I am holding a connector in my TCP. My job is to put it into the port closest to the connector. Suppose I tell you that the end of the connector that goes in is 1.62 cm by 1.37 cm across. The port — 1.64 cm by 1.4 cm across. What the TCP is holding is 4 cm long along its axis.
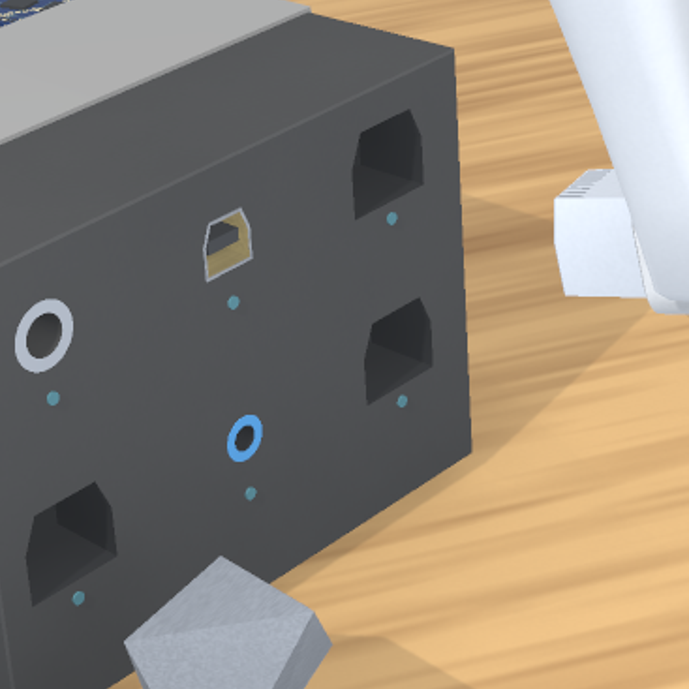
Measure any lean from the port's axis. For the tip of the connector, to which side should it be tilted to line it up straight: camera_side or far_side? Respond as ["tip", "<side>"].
["tip", "far_side"]

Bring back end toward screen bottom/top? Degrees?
Toward screen bottom, 16°

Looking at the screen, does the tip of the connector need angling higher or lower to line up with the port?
Higher

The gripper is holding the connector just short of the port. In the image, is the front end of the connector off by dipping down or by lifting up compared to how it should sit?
down

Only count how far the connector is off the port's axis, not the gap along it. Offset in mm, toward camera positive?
3 mm

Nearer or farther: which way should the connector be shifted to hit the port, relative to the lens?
Farther

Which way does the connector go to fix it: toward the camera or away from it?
Away from the camera, 3 mm.

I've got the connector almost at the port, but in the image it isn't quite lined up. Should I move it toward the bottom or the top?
top
